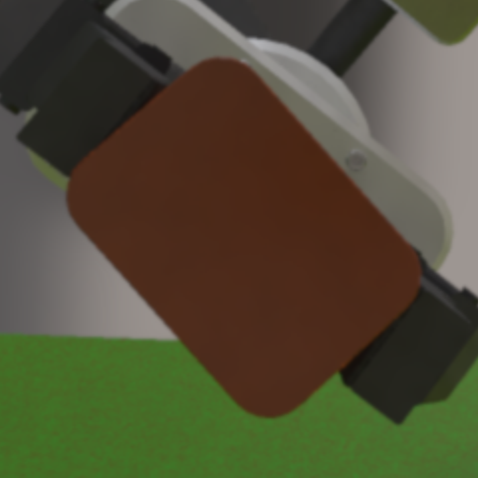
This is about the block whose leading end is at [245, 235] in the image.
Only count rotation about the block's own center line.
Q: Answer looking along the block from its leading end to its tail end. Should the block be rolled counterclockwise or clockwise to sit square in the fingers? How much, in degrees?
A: 10° counterclockwise
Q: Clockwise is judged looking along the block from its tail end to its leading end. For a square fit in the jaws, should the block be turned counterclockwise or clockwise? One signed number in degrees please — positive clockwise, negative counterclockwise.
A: 10
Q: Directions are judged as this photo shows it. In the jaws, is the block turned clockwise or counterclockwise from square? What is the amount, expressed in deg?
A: 10° clockwise
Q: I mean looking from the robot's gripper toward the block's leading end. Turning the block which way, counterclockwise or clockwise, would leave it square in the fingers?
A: clockwise
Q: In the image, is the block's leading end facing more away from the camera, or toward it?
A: toward
